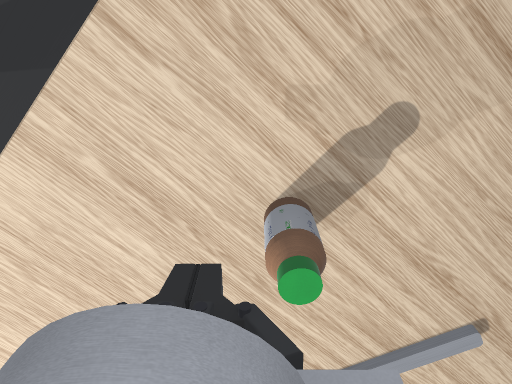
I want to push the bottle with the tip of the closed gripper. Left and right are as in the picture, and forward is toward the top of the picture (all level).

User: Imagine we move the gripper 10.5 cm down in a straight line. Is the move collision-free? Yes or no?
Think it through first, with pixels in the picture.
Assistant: Path of the gripper's tip: (199, 276) to (222, 187)
Height above the table: 14.5 cm to 4.0 cm
Nothing is in the way.
Answer: Yes
